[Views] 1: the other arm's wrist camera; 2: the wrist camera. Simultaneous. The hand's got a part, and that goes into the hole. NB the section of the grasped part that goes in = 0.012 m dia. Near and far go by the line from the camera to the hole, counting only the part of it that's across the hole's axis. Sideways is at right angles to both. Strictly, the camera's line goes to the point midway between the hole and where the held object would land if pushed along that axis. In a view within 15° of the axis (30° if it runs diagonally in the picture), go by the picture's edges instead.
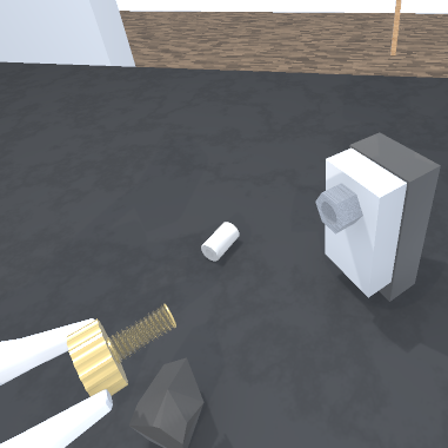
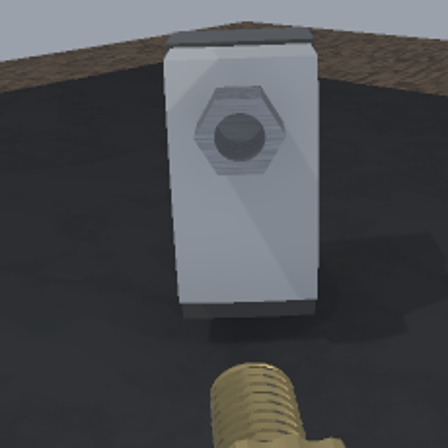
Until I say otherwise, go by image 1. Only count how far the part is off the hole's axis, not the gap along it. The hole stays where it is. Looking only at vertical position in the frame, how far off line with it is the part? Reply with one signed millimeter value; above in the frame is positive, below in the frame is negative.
-8 mm
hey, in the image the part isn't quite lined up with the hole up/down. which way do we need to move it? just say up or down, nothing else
up
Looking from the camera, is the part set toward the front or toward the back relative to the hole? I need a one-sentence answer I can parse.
It is set toward the back.
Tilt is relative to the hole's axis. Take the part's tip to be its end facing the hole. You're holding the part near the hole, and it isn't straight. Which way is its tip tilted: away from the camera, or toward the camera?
away
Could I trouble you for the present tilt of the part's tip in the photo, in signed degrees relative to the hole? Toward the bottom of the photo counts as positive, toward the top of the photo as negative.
-4°
